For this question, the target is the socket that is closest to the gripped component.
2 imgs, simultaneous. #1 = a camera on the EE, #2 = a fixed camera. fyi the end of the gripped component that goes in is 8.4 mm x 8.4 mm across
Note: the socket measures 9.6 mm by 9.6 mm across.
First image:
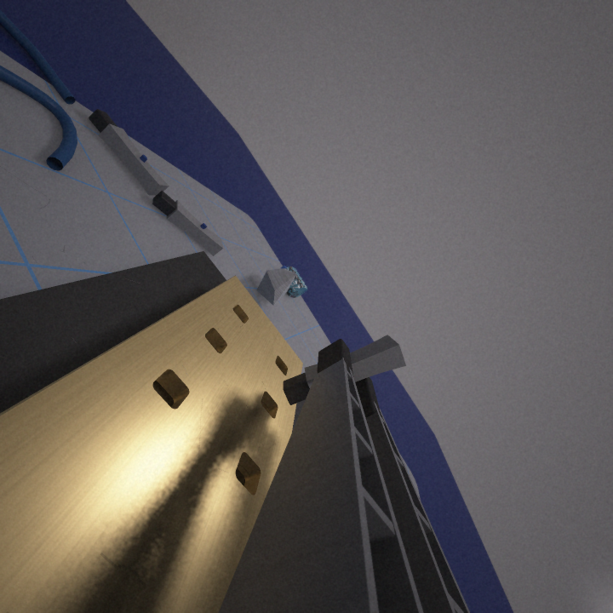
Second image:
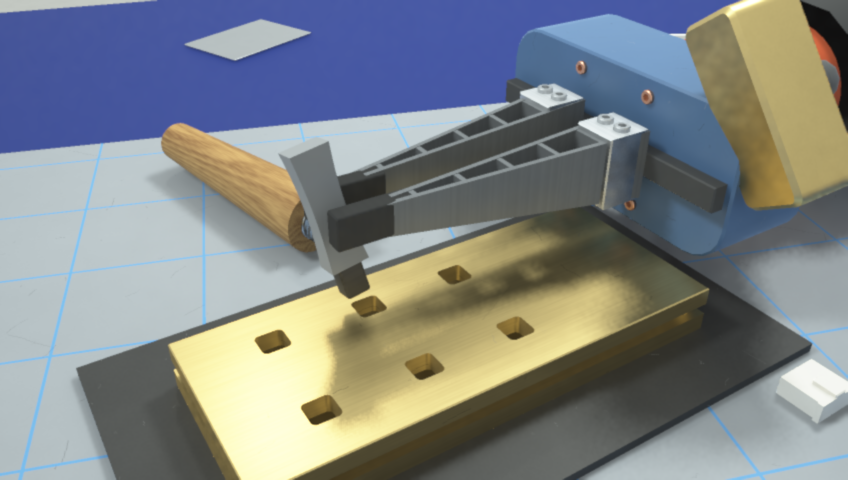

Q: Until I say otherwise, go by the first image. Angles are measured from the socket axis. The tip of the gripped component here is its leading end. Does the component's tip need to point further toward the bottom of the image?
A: Yes
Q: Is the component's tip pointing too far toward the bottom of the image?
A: No
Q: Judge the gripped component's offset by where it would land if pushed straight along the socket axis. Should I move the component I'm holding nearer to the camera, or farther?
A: I should move it nearer.
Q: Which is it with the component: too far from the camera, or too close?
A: Too far from the camera, 4.2 mm.
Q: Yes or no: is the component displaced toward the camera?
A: No
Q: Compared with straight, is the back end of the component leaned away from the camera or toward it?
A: Away from the camera
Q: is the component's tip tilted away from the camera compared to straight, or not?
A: no
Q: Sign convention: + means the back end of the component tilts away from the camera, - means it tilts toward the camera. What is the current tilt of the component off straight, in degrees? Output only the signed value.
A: +15
